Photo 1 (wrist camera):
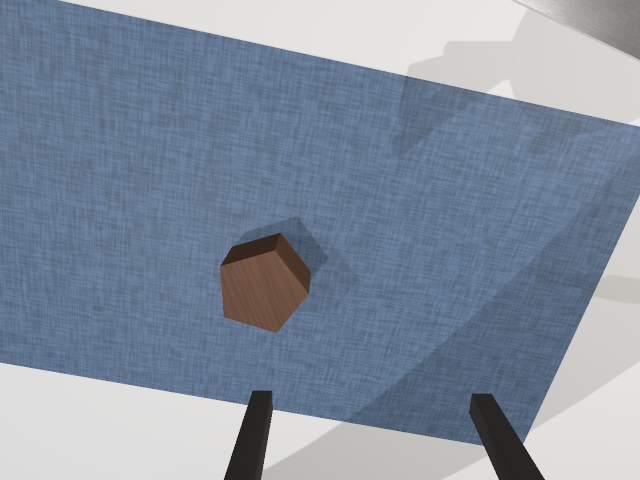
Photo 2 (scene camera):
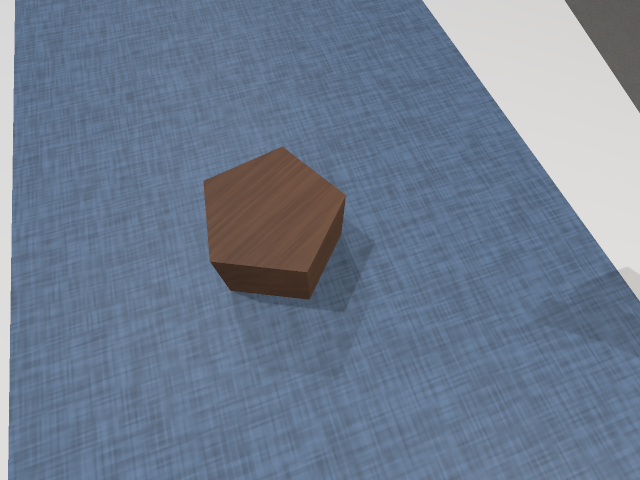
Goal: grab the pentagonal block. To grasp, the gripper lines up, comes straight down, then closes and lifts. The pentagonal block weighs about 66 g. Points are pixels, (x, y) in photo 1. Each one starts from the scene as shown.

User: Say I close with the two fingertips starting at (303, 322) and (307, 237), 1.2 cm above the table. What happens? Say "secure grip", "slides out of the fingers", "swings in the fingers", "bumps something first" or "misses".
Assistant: slides out of the fingers

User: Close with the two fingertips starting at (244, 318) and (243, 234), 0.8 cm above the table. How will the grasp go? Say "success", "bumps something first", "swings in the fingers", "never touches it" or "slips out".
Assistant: success

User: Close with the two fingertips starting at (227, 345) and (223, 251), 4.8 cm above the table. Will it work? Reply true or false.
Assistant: false
